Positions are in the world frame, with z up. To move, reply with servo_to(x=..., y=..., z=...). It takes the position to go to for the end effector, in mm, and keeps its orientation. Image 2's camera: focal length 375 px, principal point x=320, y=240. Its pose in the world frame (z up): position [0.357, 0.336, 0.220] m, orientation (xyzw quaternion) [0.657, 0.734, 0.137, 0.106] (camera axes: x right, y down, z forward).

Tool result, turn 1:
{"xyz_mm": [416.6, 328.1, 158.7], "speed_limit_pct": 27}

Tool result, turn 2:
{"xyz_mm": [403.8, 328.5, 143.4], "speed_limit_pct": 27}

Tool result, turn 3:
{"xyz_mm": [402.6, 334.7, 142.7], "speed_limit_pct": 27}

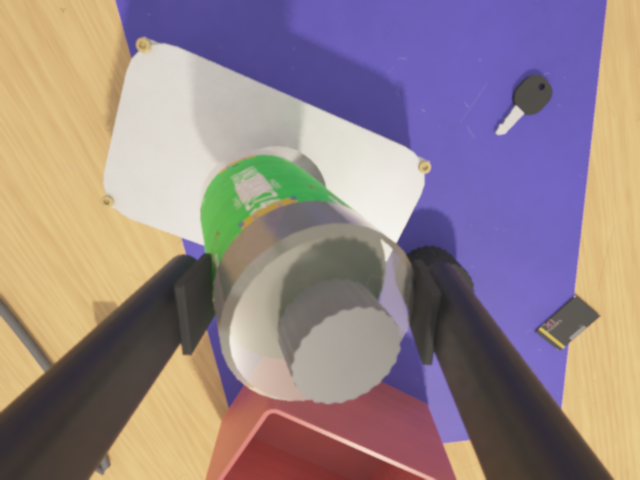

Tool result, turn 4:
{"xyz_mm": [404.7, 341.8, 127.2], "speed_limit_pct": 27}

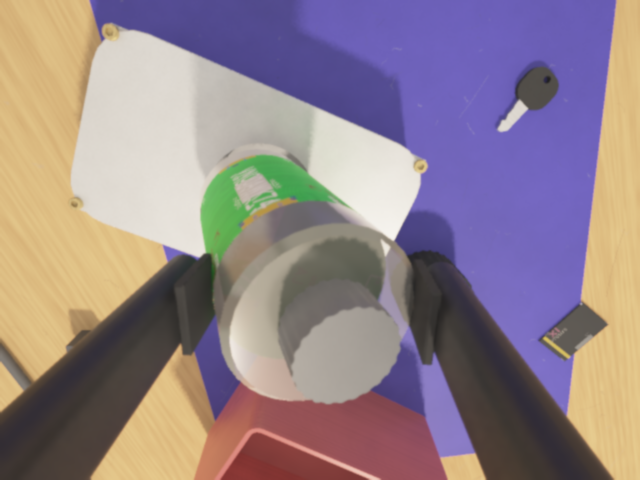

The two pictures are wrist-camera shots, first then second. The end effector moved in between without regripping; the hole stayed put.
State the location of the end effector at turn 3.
[402.6, 334.7, 142.7]
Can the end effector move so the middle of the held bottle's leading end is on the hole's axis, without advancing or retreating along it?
servo_to(x=405.2, y=342.1, z=127.2)
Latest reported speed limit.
27%
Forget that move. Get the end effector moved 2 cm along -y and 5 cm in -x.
servo_to(x=354.7, y=321.8, z=127.2)
